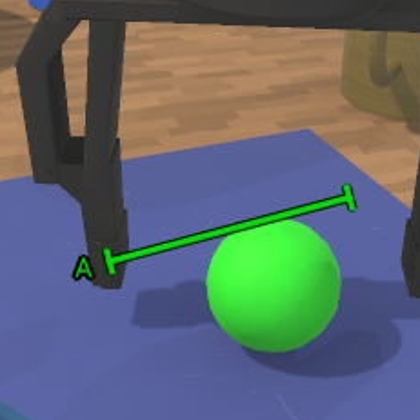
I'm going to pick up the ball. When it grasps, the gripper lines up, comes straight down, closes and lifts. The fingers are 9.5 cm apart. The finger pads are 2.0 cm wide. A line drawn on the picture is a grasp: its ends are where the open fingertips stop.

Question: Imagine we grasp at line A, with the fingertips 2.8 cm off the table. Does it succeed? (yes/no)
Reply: no
